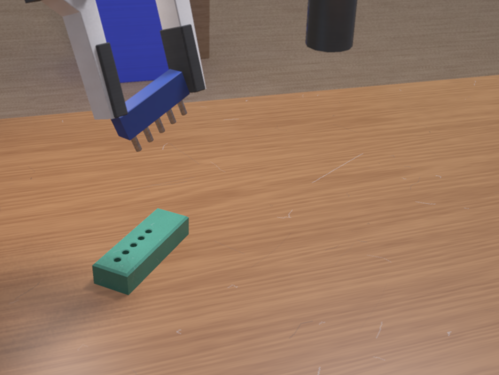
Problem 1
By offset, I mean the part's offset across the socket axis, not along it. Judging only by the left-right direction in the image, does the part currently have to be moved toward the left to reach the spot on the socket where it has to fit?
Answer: Yes
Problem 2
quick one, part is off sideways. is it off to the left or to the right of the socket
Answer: to the right
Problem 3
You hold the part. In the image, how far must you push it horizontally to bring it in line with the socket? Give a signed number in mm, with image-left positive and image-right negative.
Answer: +18.1 mm
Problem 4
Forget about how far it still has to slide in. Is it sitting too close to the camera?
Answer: Yes
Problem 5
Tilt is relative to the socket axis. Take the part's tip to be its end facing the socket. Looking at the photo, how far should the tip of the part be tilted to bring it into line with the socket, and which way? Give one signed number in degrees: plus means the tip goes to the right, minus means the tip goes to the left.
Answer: -18°
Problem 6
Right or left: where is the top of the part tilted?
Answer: left
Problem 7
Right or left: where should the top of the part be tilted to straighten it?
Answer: right
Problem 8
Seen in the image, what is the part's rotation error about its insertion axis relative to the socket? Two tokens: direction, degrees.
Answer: clockwise 19
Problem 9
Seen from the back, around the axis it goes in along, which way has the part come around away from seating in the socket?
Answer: Clockwise
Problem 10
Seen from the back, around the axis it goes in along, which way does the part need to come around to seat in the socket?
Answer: Counterclockwise
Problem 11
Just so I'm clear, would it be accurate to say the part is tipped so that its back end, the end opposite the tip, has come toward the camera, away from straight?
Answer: Yes
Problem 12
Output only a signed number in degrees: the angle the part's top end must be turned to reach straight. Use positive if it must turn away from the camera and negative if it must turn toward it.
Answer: 8
